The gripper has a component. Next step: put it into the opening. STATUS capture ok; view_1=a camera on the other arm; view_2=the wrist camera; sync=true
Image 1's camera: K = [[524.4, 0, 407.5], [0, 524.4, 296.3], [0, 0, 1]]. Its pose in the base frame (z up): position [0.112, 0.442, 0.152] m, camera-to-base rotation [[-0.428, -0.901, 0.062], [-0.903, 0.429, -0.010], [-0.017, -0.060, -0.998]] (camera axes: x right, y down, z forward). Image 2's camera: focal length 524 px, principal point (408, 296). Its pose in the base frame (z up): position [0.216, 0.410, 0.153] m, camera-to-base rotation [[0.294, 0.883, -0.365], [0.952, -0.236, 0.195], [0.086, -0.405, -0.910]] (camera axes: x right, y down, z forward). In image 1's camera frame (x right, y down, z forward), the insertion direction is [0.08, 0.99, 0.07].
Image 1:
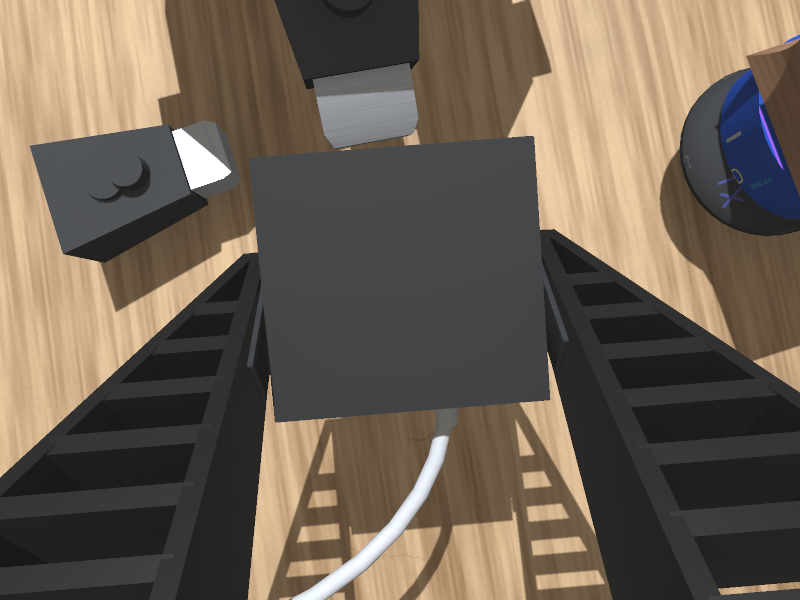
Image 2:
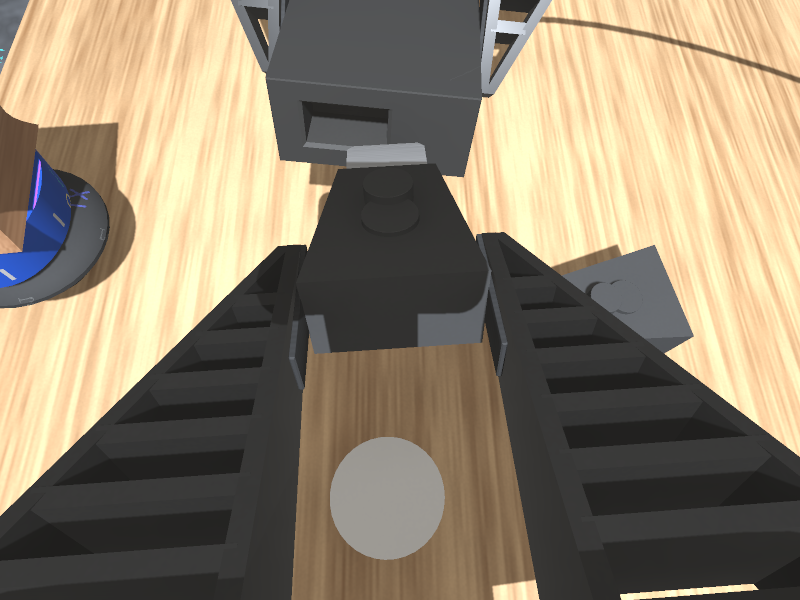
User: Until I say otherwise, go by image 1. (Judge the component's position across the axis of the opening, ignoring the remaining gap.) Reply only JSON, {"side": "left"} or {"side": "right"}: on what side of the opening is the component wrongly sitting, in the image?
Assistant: {"side": "left"}
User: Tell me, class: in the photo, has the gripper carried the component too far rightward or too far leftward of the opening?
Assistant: It has carried it too far leftward.
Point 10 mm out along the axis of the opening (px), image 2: (339, 161)
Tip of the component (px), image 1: (372, 141)
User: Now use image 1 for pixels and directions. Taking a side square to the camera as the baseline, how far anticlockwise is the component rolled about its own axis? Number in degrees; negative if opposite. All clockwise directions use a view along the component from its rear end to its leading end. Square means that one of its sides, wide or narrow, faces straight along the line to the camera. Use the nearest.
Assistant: 4
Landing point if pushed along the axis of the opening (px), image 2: (387, 146)
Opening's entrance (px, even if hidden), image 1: (427, 157)
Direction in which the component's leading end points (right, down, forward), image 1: [0.18, 0.95, 0.27]
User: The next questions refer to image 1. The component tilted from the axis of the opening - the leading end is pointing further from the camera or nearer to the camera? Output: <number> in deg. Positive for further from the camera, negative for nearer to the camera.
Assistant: 12
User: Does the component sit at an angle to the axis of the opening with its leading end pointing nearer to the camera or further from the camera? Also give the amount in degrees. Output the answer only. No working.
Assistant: 12° further
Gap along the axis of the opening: 4.2 mm
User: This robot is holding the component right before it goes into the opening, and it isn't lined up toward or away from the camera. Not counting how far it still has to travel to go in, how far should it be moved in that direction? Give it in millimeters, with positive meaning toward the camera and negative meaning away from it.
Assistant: +3.8 mm
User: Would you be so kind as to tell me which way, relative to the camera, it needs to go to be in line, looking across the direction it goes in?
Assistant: Toward the camera
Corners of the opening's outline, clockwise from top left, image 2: (301, 103), (388, 112), (386, 151), (305, 144)
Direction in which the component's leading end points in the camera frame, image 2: [-0.06, -0.73, 0.68]
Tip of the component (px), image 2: (386, 160)
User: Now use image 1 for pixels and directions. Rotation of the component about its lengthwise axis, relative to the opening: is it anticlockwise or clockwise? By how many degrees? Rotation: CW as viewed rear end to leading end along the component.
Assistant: 6° anticlockwise
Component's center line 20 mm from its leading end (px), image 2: (390, 217)
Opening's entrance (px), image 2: (345, 128)
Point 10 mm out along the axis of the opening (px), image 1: (423, 97)
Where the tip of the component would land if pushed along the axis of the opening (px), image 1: (374, 165)
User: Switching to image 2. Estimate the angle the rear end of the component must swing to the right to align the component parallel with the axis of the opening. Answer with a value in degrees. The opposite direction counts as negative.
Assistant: -5
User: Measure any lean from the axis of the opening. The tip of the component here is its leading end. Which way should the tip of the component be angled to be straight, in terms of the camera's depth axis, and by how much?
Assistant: Toward the camera, 12°
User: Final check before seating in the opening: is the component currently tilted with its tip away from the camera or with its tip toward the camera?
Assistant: It is tilted with its tip 12° away from the camera.
